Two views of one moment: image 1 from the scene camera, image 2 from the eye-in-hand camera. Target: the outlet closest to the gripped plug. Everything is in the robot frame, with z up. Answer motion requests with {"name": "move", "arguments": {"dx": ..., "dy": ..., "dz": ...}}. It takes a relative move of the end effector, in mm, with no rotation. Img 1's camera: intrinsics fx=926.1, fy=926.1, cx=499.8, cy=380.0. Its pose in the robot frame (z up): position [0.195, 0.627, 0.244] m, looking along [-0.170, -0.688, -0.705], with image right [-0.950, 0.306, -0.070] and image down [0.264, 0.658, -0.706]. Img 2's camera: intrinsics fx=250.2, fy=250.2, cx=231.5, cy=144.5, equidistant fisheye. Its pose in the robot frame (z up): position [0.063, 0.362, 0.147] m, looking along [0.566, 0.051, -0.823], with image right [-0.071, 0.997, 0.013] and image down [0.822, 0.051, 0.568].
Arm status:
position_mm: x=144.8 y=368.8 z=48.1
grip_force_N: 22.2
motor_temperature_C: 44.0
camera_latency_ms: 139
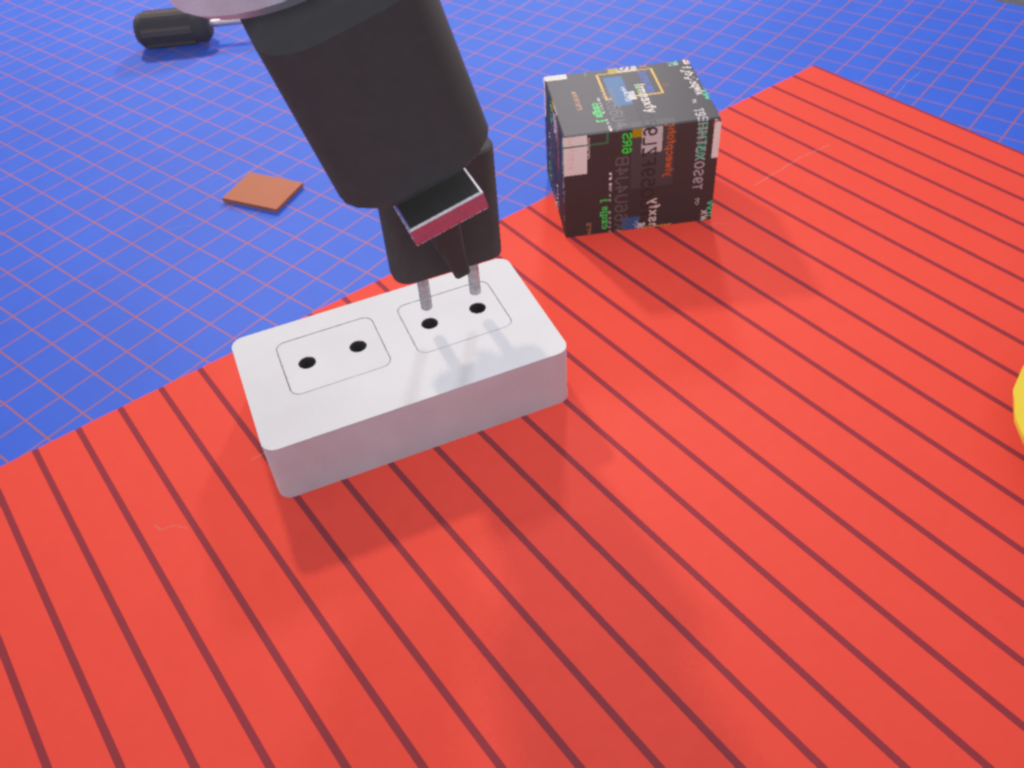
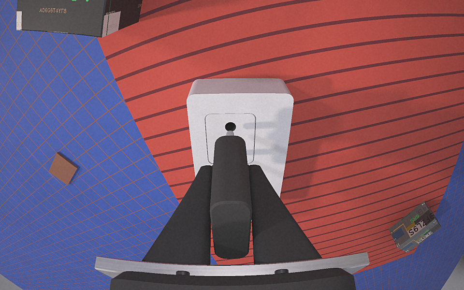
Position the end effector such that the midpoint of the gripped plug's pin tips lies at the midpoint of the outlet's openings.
{"name": "move", "arguments": {"dx": 0.0, "dy": 0.3, "dz": -7.2}}
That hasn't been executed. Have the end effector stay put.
{"name": "move", "arguments": {"dx": 0.0, "dy": 0.0, "dz": 0.0}}
